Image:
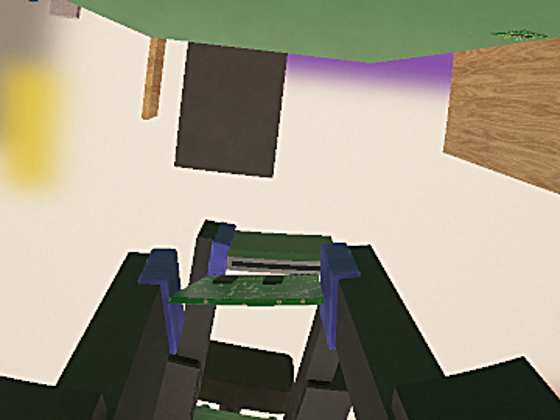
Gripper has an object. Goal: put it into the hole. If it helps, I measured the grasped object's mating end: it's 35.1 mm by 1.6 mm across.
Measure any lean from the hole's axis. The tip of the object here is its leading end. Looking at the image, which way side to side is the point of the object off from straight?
Right
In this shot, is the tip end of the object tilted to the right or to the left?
It's tilted to the right.
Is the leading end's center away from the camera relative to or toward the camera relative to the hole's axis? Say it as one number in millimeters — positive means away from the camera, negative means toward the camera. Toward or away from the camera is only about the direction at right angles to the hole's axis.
-0.7
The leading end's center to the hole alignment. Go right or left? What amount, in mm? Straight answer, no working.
Right, 6.2 mm
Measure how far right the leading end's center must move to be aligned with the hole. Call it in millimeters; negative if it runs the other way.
6.2
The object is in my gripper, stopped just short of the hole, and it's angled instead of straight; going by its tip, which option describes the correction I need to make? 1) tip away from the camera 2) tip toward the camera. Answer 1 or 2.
2
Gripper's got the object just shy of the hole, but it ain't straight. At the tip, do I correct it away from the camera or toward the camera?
Toward
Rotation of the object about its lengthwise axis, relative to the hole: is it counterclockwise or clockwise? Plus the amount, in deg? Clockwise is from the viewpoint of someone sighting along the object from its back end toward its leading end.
Counterclockwise, 6 degrees
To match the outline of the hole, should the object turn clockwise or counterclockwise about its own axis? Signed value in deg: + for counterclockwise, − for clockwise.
-6
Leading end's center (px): (263, 276)
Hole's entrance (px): (282, 267)
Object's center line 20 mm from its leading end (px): (257, 285)
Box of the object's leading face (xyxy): [210, 273, 318, 278]
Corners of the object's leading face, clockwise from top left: (210, 274), (318, 273), (318, 277), (210, 278)
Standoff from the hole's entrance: 11.2 mm
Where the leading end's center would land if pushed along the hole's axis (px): (265, 264)
